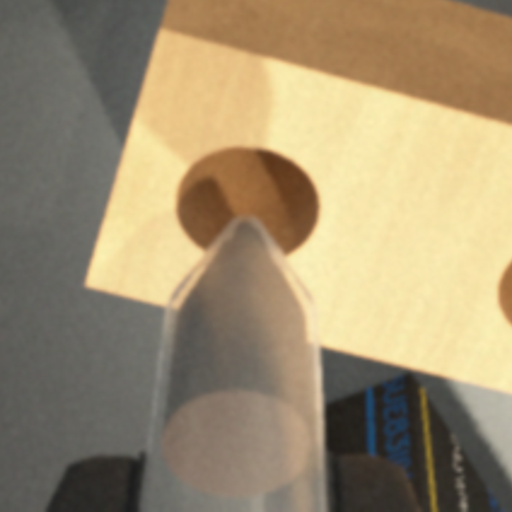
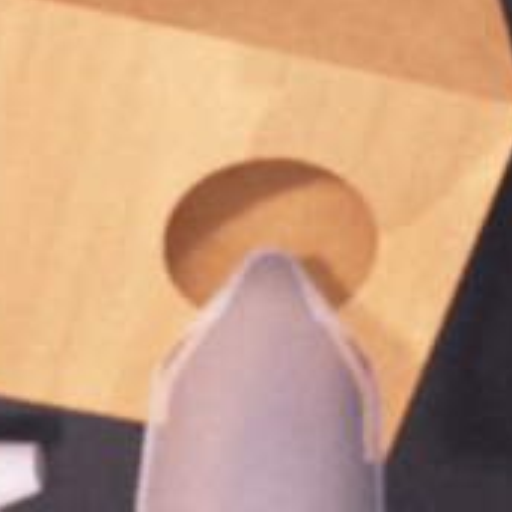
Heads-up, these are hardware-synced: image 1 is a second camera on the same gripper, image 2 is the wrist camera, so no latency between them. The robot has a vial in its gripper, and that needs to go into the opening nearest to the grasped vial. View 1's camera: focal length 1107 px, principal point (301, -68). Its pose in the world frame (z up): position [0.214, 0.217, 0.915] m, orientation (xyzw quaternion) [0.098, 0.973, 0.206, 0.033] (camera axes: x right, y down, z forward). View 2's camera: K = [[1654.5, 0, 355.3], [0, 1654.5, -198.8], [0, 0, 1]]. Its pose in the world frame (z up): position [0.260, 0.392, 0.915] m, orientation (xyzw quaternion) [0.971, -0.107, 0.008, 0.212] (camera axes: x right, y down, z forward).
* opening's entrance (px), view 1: (247, 206)
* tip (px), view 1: (245, 229)
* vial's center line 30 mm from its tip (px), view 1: (237, 427)
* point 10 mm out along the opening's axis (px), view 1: (241, 260)
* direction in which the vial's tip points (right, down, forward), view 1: [-0.02, -0.41, 0.91]
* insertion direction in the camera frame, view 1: [0.02, -0.41, 0.91]
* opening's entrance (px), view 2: (270, 246)
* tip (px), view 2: (271, 264)
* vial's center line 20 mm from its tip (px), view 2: (263, 448)
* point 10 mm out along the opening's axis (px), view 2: (272, 328)
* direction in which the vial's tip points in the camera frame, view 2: [-0.02, -0.41, 0.91]
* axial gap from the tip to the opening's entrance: 3 mm
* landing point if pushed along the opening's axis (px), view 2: (270, 238)
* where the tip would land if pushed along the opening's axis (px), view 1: (247, 212)
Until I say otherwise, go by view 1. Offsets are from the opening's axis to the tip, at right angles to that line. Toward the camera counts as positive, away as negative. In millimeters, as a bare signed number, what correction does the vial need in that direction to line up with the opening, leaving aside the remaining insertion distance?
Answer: 1
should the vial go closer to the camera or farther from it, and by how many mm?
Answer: closer to the camera, 1 mm
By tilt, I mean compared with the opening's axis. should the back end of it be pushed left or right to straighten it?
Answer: left
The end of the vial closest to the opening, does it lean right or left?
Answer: It leans left.
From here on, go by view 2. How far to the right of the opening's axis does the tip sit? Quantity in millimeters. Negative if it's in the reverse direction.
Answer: 0
